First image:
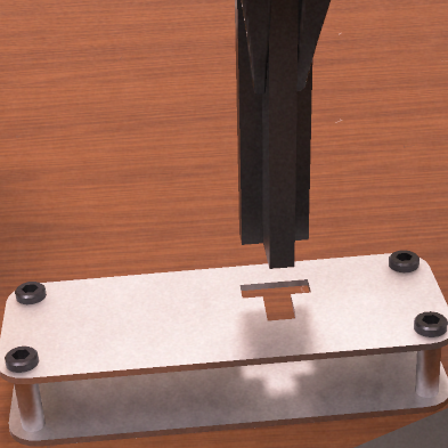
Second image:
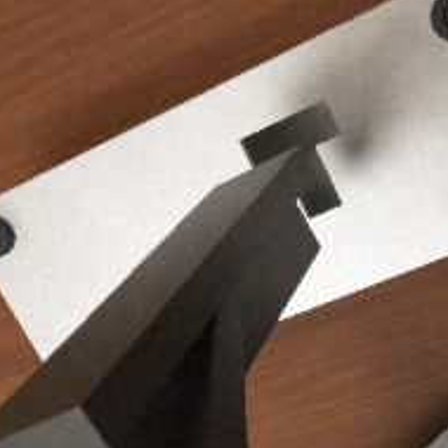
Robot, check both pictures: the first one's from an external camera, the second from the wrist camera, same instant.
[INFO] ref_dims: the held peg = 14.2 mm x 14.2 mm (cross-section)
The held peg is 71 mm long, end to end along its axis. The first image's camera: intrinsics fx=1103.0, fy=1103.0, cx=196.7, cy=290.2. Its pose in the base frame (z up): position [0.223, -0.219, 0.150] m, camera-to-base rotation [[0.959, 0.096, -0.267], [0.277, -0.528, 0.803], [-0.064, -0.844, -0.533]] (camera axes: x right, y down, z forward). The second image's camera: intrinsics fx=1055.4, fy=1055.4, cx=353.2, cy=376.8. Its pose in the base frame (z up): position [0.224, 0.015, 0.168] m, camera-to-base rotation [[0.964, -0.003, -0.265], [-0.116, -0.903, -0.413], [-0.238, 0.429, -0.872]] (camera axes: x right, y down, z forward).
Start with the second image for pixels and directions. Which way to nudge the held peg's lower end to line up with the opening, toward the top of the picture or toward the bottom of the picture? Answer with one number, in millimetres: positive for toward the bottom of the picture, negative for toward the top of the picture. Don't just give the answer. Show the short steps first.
Tip at (281, 211), opening at (303, 167)
Gap along the axis ≈ 14.6 mm
Pushed straight in, it lands at (310, 183)
Its miss has a component of 15.6 px toward the bottom of the picture
Scale that way ≈ 6.51 px/mm
Offset = 15.6 / 6.51 = 2.4 mm
Final answer: -2.4
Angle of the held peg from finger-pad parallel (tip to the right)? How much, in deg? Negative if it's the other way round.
0
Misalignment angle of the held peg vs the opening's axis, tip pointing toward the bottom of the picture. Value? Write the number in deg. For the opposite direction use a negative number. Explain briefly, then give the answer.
Tip at (281, 211)
50 mm back along its center line: (153, 381)
If it were straight, that would be at (130, 359)
The difference has a component of 19.8 px toward the bottom of the picture
At about 9.2 px/mm, that's 19.8 / 9.2 = 2.2 mm
Its back end leans asin(2.2 / 50) = 3° that way, so its tip points toward the top of the picture
Final answer: -3
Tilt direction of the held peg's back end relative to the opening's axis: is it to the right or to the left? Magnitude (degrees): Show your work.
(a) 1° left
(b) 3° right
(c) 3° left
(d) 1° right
Tip at (281, 211)
50 mm back along its center line: (153, 381)
If it were straight, that would be at (130, 359)
The difference has a component of 21.2 px to the right
At about 9.51 px/mm, that's 21.2 / 9.51 = 2.2 mm
Its back end leans asin(2.2 / 50) = 3° that way, so its tip points to the left
Final answer: b
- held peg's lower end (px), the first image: (277, 249)
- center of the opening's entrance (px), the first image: (277, 300)
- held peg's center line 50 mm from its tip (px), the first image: (277, 21)
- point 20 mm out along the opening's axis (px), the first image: (275, 220)
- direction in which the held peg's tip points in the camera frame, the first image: [0.04, 0.81, 0.58]
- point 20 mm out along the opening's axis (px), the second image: (261, 205)
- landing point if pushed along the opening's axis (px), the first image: (278, 306)
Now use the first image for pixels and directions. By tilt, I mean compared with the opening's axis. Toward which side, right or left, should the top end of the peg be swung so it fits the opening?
left
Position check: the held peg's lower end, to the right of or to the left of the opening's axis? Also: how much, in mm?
right, 0.1 mm
